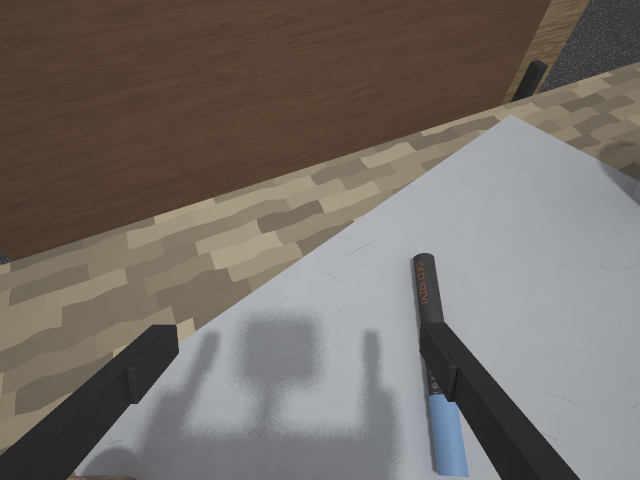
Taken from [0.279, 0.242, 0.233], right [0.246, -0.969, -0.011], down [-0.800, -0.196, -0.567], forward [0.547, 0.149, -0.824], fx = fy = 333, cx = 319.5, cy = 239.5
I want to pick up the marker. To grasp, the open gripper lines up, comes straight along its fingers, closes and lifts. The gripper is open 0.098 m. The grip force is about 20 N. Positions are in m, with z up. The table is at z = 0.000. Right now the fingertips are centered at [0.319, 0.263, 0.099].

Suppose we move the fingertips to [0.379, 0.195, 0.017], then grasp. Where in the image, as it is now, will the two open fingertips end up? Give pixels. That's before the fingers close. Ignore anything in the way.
[355, 316] and [500, 315]

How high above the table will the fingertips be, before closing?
0.017 m

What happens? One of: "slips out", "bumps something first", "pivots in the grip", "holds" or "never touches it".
slips out
